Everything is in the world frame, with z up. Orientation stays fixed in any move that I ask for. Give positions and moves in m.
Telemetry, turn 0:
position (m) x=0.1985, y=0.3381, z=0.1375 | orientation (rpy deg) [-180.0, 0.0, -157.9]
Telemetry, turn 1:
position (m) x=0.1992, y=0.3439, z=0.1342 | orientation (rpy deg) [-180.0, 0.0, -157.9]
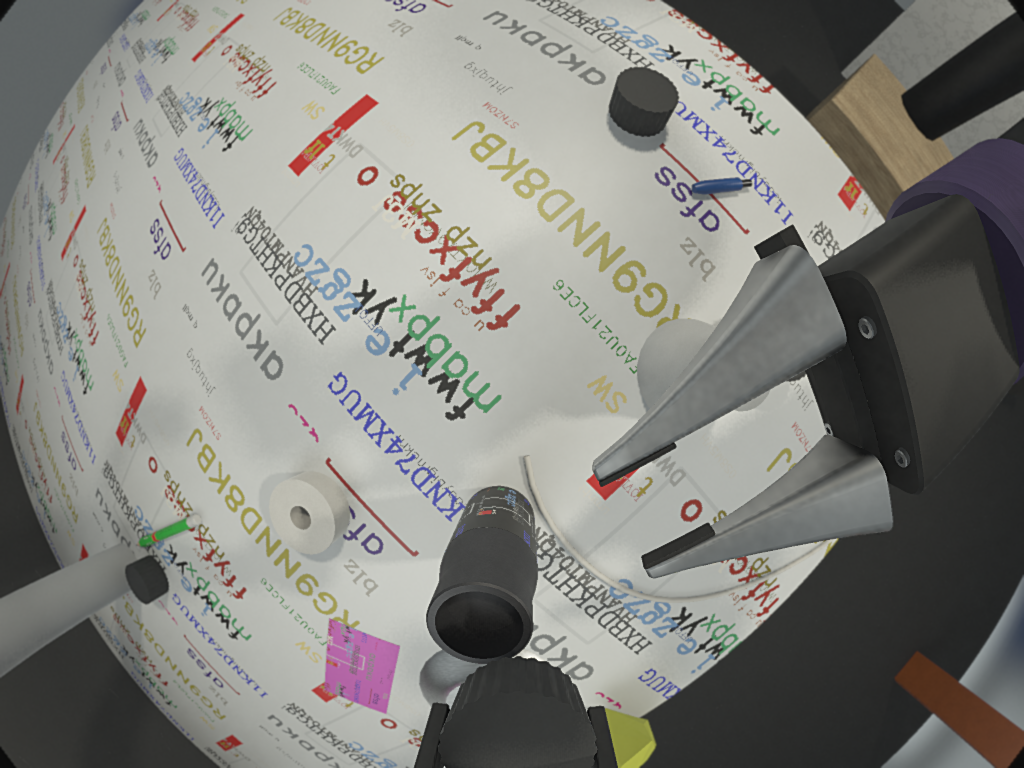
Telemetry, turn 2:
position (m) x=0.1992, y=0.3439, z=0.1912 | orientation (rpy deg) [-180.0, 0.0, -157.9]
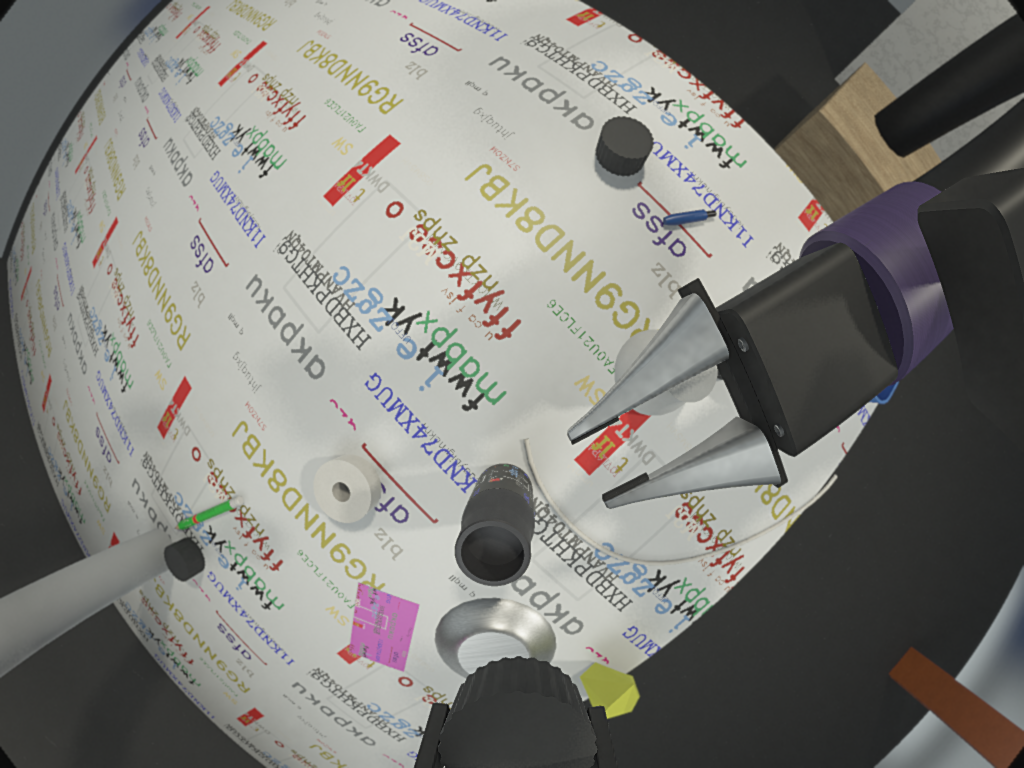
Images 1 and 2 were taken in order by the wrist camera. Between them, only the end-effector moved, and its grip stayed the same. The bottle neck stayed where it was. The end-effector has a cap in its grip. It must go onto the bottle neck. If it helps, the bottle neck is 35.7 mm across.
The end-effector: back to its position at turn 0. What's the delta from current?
x=-0.0007, y=-0.0058, z=-0.0537
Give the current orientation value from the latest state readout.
[-180.0, 0.0, -157.9]
